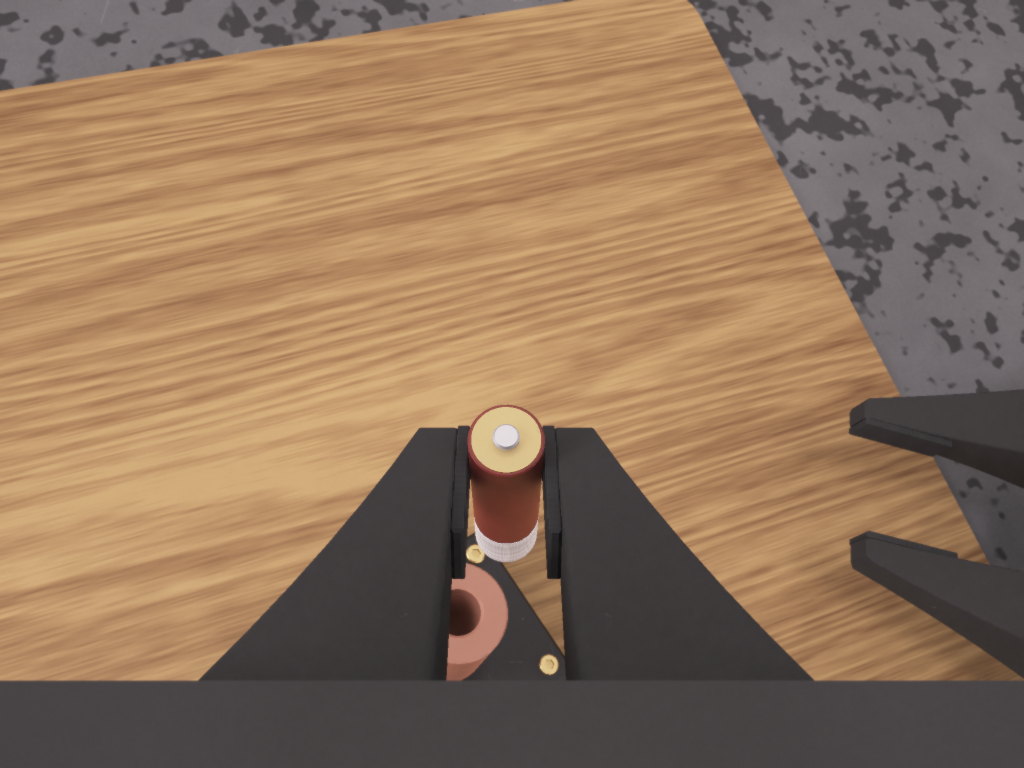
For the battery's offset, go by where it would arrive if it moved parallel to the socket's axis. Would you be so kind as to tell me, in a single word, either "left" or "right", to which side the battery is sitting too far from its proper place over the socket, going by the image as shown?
left
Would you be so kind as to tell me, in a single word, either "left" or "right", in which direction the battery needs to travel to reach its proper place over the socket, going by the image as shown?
right
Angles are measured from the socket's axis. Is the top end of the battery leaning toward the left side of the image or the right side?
Left side
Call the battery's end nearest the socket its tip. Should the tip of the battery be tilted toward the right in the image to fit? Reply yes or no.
no
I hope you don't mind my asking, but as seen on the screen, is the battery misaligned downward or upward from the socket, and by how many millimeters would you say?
Downward, 4.4 mm
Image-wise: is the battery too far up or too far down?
Too far down
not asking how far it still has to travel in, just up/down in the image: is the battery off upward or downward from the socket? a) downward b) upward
a
